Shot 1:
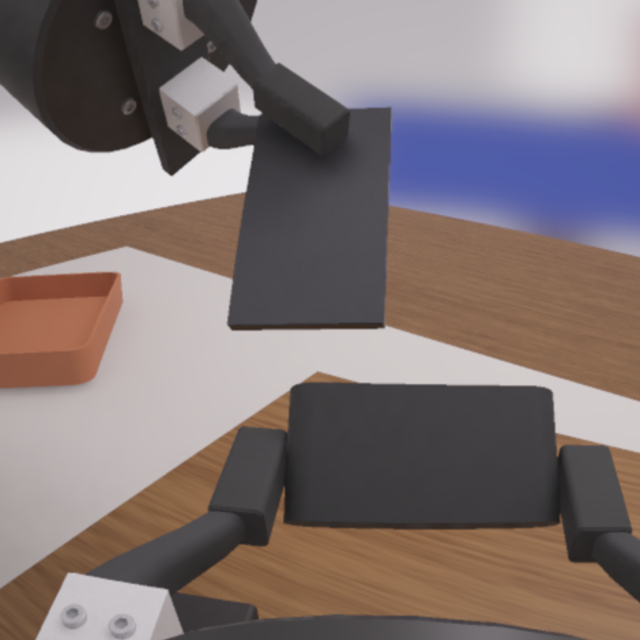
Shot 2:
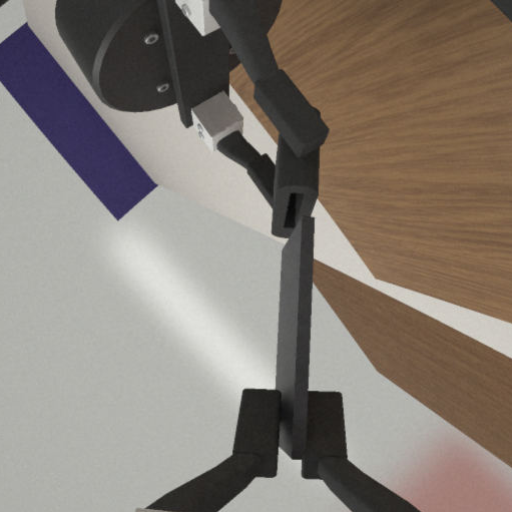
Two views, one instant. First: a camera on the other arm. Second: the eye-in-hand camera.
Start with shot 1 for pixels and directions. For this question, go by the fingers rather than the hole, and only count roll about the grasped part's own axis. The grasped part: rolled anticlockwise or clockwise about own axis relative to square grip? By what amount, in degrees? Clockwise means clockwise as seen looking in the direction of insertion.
10° clockwise
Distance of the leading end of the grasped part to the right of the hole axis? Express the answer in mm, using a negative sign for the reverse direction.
-21
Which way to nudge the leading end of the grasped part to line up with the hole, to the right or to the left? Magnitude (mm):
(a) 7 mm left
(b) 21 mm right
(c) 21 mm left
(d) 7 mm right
b
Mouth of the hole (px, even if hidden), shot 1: [403, 392]
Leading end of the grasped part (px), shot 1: [304, 327]
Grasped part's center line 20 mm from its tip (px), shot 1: [311, 243]
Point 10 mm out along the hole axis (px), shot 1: [403, 346]
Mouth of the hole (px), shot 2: [292, 212]
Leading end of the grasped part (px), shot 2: [296, 235]
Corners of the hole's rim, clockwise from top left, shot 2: [290, 192], [304, 193], [294, 228], [283, 227]
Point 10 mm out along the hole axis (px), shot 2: [291, 242]
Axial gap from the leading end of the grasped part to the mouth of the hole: 14 mm
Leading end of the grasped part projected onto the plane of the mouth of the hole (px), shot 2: [298, 188]
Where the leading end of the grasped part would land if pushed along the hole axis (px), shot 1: [300, 390]
